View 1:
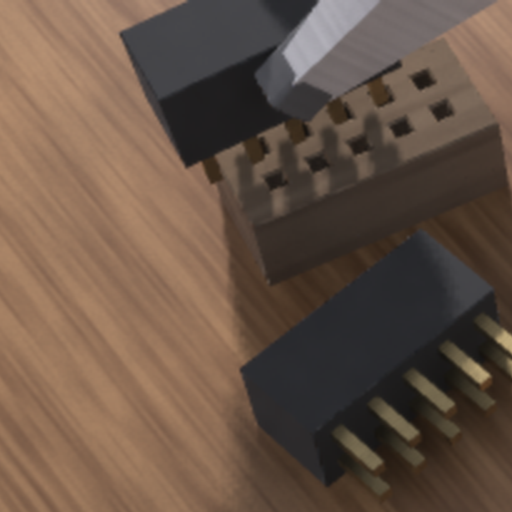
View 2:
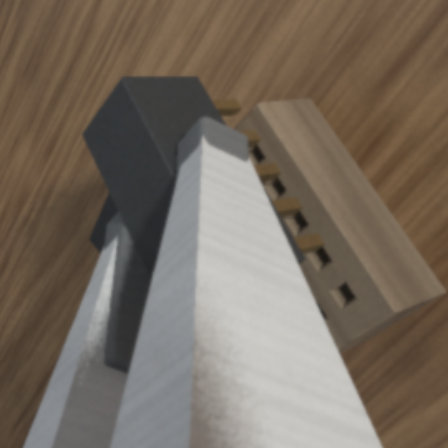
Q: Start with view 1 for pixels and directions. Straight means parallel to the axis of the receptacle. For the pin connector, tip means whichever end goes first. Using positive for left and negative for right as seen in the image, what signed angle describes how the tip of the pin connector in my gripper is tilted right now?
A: -3°
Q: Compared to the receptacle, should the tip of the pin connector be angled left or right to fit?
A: Left.
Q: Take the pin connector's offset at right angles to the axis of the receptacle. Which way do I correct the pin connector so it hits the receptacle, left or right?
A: right
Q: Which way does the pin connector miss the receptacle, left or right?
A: left
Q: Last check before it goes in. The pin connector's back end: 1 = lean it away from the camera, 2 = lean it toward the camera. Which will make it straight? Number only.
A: 1
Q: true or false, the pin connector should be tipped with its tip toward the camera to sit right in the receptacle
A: true
